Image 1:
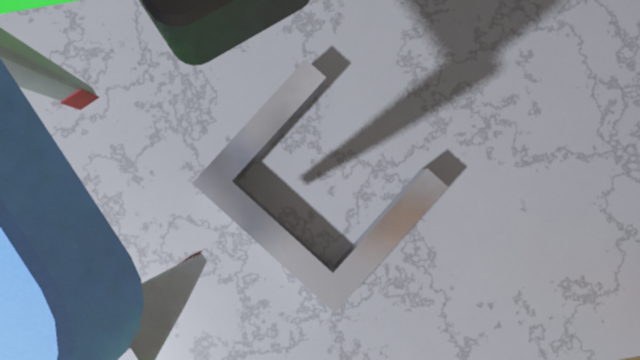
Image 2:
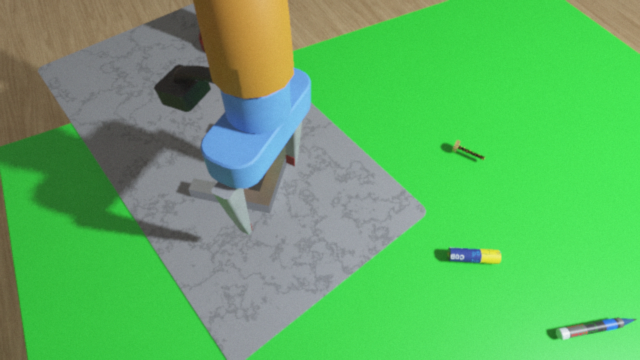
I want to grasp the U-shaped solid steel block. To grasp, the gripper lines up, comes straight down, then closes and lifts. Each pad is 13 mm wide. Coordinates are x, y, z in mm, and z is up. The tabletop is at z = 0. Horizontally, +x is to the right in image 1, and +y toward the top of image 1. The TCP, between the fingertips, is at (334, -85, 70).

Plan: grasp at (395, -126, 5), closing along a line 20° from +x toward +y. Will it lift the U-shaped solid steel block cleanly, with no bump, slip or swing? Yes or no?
No
